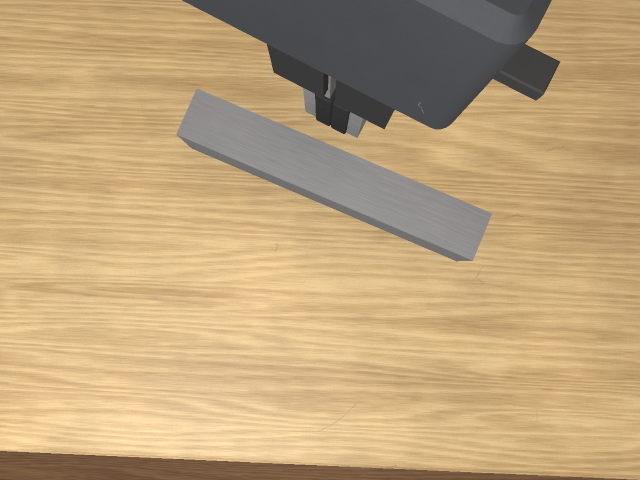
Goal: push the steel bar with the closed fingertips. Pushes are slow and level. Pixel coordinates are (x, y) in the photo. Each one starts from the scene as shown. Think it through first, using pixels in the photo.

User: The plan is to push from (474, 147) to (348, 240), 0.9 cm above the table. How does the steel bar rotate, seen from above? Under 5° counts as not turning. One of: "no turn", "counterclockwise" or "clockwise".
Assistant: Center of mass: (332, 178)
Looking along the push, its line passes 3.1 cm left of the center of mass.
Pushing on the left turns it clockwise.
Answer: clockwise

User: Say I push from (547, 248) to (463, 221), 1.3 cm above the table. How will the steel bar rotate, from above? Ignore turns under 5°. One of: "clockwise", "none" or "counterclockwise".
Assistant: Center of mass: (332, 178)
The line of the push goes through the center of mass.
That leaves almost no lever to turn it.
Answer: none
